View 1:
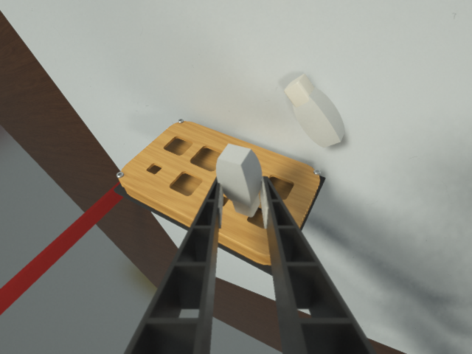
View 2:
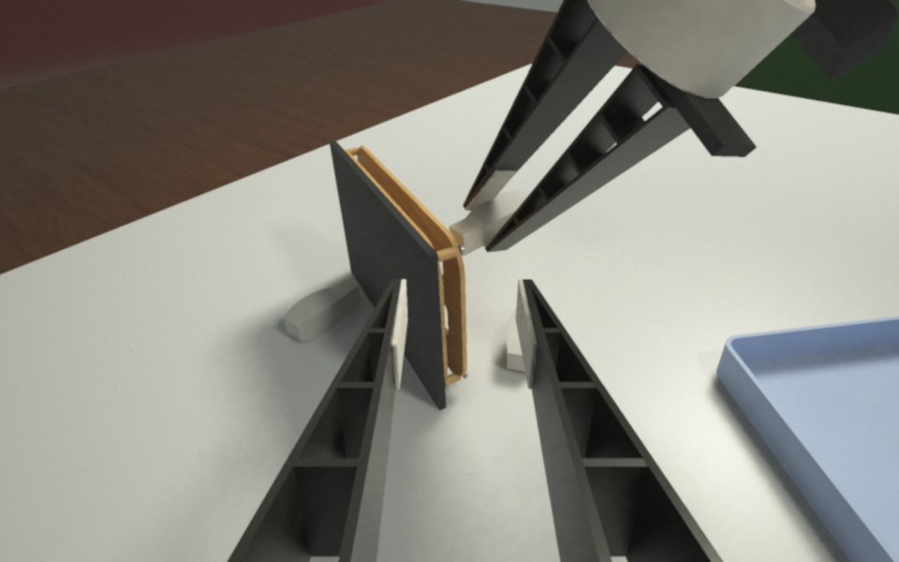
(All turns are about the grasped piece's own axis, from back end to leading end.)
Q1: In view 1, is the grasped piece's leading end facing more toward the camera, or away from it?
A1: Away
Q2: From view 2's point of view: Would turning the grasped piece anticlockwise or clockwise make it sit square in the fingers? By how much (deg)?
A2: Clockwise, 28°
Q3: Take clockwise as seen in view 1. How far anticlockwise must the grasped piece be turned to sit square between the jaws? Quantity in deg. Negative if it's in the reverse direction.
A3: 28
